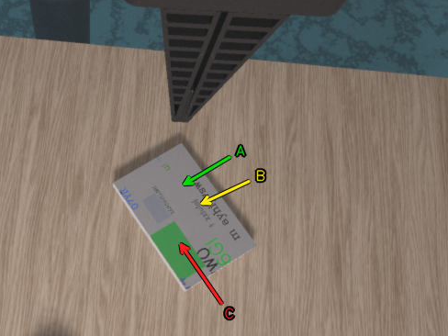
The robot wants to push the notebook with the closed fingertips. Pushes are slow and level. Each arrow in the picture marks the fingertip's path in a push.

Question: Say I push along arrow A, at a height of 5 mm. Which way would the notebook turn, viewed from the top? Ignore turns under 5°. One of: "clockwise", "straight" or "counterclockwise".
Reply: counterclockwise
